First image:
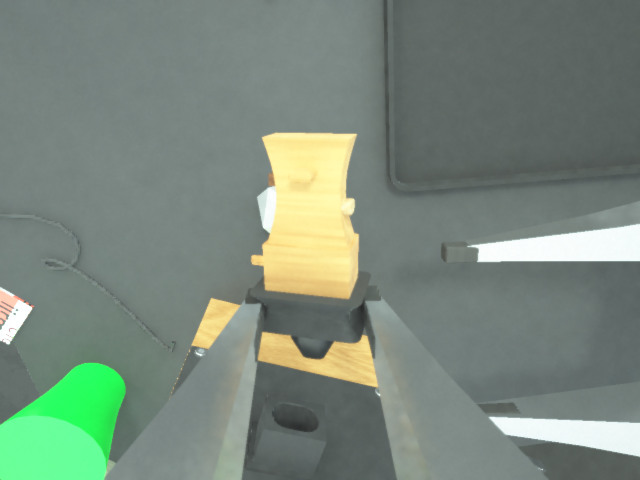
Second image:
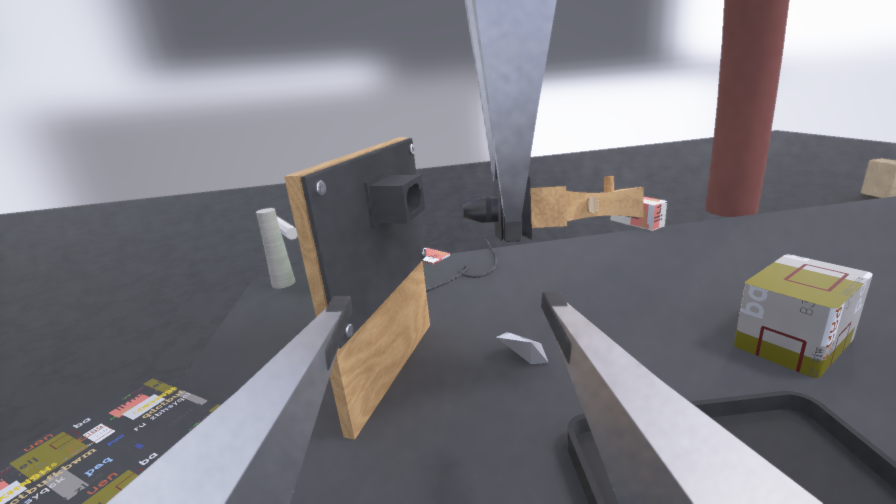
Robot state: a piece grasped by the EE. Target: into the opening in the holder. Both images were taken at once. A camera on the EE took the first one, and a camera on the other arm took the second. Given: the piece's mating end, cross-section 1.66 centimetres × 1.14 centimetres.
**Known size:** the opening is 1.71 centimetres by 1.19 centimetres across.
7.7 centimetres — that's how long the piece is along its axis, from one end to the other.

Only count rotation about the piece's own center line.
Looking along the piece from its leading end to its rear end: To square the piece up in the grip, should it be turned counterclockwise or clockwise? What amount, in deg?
clockwise, 16°
